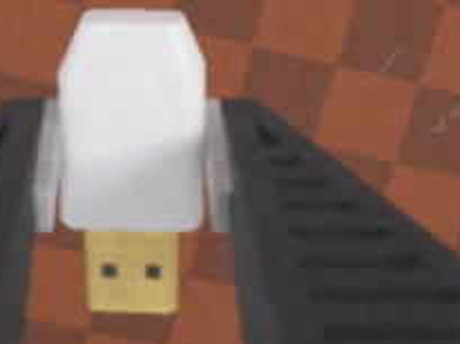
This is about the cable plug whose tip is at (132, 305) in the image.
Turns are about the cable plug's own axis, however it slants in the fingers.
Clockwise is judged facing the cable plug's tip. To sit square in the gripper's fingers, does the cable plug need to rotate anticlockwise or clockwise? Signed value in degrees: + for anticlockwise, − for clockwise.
-4

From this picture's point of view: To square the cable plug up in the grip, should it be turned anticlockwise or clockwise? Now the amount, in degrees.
anticlockwise, 4°
